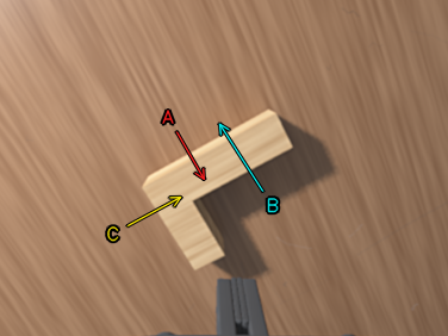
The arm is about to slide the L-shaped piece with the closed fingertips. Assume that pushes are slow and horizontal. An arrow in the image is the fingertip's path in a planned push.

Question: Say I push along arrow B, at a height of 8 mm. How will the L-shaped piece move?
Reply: It slides, and turns counterclockwise by about 40° (seen from above).
